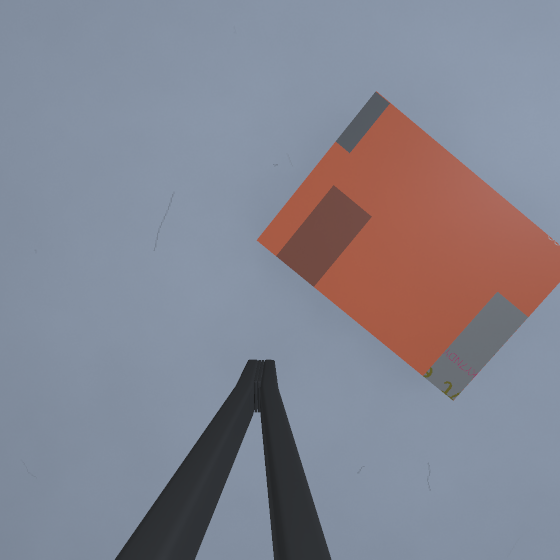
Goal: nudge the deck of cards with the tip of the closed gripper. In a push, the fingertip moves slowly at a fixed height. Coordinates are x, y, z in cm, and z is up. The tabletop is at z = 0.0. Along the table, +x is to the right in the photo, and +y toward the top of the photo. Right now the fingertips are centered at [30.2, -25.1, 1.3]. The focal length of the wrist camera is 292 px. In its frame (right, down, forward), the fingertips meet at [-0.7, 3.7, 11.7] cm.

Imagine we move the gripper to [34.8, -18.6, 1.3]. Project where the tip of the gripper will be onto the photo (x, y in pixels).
[380, 208]

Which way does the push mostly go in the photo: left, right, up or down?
up

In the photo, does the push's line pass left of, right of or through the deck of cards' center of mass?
Left of it

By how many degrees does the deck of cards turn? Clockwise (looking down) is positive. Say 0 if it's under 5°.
35

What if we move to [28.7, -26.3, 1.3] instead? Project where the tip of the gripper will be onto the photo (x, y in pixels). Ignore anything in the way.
[225, 404]
